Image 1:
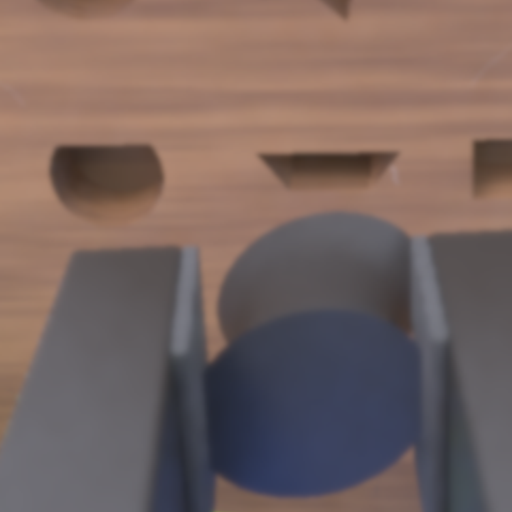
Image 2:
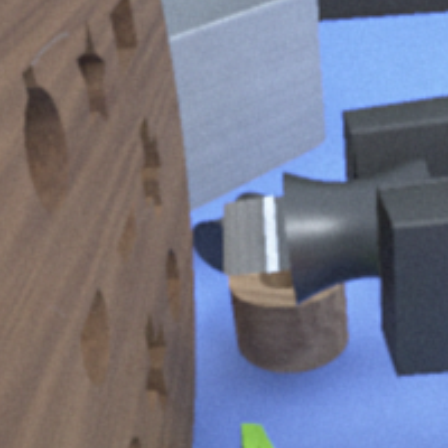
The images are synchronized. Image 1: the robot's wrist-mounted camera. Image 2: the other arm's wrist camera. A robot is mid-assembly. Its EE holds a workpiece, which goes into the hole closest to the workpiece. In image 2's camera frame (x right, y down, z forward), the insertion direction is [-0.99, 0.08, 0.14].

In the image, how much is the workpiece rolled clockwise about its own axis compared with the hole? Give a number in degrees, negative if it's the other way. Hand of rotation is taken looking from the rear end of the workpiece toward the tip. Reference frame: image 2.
-26
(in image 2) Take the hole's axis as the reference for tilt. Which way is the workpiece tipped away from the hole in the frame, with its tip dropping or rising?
dropping
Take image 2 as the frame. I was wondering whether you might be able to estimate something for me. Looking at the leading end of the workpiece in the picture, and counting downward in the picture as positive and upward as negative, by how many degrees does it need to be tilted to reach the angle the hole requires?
-2°
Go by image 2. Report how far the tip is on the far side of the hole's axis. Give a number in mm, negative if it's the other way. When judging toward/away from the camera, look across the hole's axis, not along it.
1.7
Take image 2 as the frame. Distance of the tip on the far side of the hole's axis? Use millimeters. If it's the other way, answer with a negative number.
1.7
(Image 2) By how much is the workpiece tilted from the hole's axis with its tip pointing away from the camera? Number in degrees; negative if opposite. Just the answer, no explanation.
1
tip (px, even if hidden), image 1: (327, 255)
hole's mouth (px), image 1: (329, 171)
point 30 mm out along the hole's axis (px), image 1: (315, 305)
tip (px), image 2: (225, 244)
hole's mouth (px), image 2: (128, 237)
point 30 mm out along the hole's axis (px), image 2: (329, 219)
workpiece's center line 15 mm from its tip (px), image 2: (325, 232)
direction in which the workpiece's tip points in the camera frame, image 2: [-0.98, 0.12, 0.17]
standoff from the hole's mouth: 14.4 mm
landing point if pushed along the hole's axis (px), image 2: (132, 252)
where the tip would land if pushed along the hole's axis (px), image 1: (333, 196)
